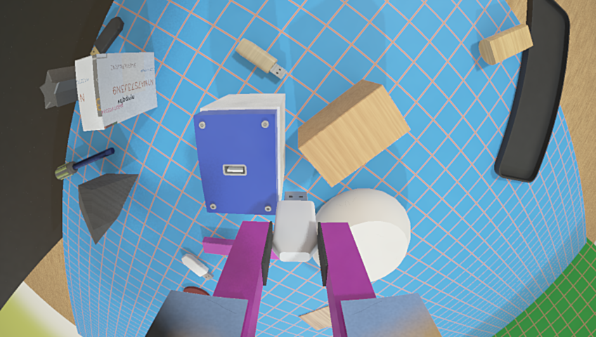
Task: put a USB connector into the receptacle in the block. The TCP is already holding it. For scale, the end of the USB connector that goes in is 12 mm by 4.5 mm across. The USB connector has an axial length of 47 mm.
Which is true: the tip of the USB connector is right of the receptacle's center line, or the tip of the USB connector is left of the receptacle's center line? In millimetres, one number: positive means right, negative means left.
37.3
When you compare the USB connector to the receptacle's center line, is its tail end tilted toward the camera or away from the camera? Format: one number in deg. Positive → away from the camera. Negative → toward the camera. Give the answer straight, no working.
1
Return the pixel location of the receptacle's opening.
(234, 170)
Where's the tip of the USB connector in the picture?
(295, 194)
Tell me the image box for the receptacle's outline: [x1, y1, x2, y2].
[224, 166, 245, 173]
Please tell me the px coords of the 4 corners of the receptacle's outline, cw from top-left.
(224, 166), (244, 166), (245, 173), (225, 173)
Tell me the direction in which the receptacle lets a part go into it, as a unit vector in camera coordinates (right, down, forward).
[-0.01, -0.40, 0.92]
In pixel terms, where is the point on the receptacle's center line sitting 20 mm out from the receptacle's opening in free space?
(226, 185)
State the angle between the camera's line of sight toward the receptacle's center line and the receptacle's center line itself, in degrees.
28°
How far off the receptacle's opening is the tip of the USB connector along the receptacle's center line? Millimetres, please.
14.3 mm
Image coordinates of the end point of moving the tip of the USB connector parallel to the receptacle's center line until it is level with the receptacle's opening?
(296, 182)
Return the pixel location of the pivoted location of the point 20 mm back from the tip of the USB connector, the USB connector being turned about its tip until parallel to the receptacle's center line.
(295, 215)
